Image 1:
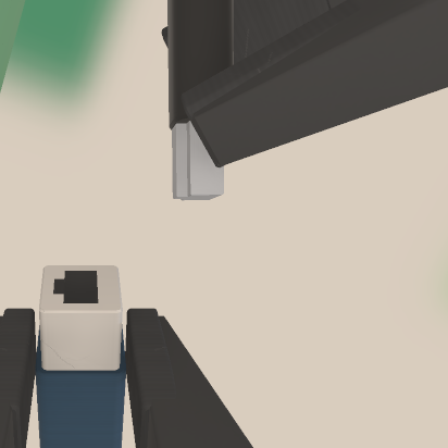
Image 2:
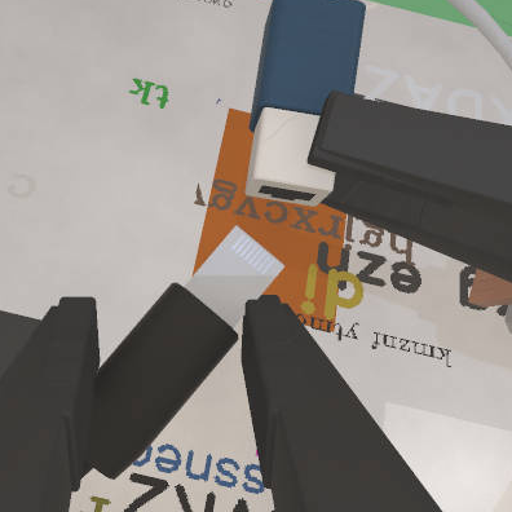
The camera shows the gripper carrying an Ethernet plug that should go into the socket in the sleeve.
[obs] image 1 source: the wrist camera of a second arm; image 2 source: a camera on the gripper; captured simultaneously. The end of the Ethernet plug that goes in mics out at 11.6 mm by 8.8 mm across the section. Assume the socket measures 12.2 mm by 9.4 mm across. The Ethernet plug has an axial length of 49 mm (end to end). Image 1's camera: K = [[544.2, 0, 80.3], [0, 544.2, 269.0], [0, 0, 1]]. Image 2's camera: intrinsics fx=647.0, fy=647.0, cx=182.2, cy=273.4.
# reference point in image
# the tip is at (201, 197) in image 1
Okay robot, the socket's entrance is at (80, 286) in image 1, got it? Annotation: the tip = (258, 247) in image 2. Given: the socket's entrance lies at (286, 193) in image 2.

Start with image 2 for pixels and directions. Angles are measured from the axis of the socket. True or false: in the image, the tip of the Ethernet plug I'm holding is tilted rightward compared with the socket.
True
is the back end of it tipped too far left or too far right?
left
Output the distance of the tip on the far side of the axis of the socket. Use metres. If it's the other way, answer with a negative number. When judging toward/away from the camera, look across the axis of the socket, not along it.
-0.026
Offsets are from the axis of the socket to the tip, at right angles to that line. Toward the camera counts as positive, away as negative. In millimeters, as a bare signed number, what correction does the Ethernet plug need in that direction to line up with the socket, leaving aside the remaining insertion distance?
-26
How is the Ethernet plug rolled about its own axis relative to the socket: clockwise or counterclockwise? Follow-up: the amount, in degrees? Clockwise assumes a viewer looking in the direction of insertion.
0 degrees
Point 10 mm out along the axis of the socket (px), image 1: (80, 246)
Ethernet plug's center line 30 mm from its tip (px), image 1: (199, 51)
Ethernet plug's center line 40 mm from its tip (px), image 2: (118, 413)
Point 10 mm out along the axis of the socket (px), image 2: (280, 236)
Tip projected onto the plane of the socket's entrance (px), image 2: (272, 157)
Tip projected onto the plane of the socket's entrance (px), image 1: (191, 268)
